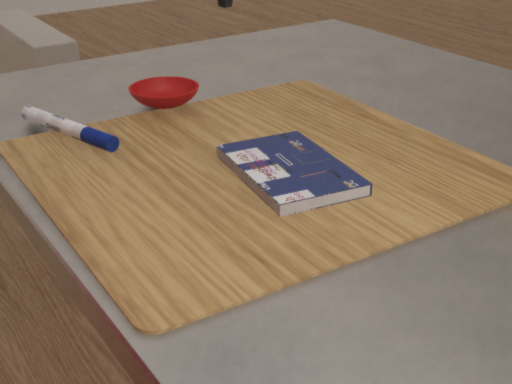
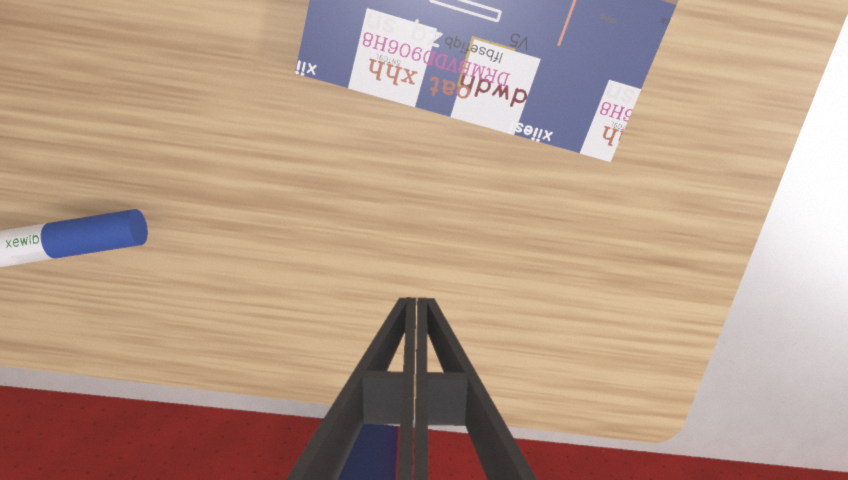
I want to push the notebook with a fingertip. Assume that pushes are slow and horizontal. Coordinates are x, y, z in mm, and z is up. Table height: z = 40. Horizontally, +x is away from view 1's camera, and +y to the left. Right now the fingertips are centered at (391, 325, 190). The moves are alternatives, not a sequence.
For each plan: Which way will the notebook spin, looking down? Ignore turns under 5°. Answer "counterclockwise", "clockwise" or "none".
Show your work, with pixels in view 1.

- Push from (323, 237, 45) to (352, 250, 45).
Center of mass: (289, 169)
Path: (339, 211) to (319, 194)
The line of the push goes through the center of mass.
That leaves almost no lever to turn it.
Answer: none

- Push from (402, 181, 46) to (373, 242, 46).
Center of mass: (289, 169)
Path: (392, 167) to (326, 181)
Looking along the push, its line passes 38 mm left of the center of mass.
Pushing on the left turns it clockwise.
Answer: clockwise

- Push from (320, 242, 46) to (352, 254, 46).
Center of mass: (289, 169)
Path: (333, 211) to (315, 193)
Looking along the push, its line passes 1 mm right of the center of mass.
That leaves almost no lever to turn it.
Answer: none

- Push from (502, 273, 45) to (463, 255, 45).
Center of mass: (289, 169)
Path: (284, 128) to (305, 142)
Looking along the push, its line passes 42 mm left of the center of mass.
Pushing on the left turns it clockwise.
Answer: clockwise

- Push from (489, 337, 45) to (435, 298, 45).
Center of mass: (289, 169)
Path: (221, 133) to (261, 154)
Looking along the push, its line passes 1 mm right of the center of mass.
That leaves almost no lever to turn it.
Answer: none

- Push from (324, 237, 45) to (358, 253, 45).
Center of mass: (289, 169)
Path: (338, 210) to (315, 190)
The line of the push goes through the center of mass.
That leaves almost no lever to turn it.
Answer: none

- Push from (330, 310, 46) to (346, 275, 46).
Center of mass: (289, 169)
Path: (246, 206) to (290, 196)
Looking along the push, its line passes 49 mm right of the center of mass.
Pushing on the right turns it counterclockwise.
Answer: counterclockwise

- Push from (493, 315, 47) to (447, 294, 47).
Center of mass: (289, 169)
Path: (243, 130) to (265, 148)
The line of the push goes through the center of mass.
That leaves almost no lever to turn it.
Answer: none
